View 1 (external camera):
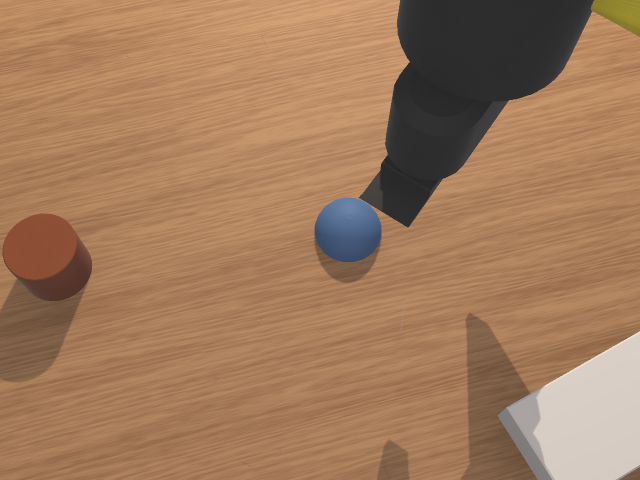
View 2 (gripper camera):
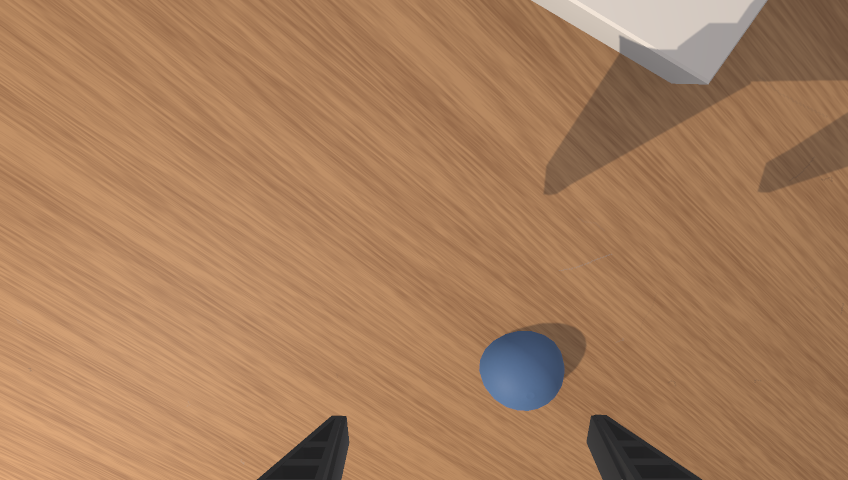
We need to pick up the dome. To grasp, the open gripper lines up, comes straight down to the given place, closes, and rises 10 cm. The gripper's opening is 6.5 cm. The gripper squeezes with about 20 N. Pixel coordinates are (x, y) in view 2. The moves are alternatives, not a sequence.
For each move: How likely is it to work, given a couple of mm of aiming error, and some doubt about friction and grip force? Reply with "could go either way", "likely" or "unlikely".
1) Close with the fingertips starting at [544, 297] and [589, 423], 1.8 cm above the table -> unlikely
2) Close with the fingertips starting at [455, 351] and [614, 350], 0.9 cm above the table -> unlikely
